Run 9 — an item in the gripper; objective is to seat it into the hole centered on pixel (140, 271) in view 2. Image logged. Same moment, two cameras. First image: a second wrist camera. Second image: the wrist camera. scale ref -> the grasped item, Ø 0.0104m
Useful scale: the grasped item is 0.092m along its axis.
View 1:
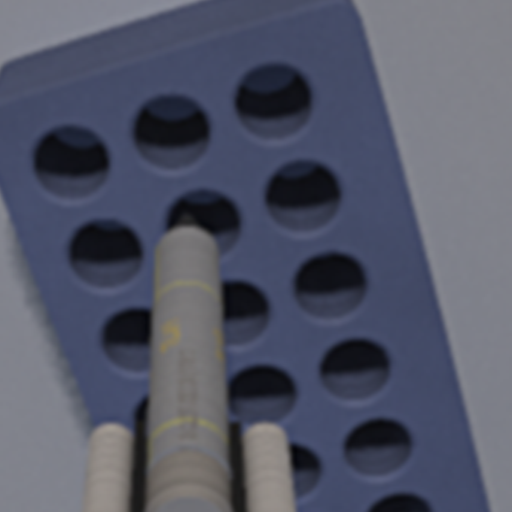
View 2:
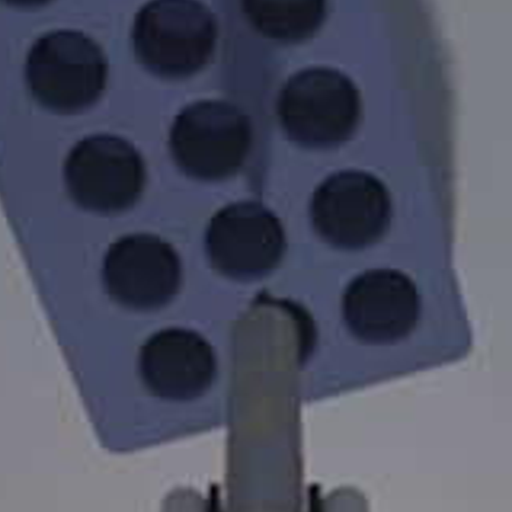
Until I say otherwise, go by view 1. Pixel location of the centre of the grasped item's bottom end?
(186, 215)

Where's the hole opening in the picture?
(303, 199)

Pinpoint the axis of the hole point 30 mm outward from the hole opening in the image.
(318, 269)

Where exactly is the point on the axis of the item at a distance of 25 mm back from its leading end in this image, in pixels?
(187, 276)

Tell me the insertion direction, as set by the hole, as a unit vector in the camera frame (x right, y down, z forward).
[0.01, -0.42, 0.91]

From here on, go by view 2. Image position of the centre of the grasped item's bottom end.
(263, 290)

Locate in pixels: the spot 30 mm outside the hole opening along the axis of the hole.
(126, 347)

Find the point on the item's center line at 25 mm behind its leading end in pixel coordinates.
(263, 357)

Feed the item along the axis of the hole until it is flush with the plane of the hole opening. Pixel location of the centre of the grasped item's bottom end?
(263, 272)

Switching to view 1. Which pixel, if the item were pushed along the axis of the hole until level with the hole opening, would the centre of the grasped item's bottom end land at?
(186, 198)

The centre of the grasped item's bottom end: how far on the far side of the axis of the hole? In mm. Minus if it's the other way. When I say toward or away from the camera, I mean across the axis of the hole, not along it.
-2.7
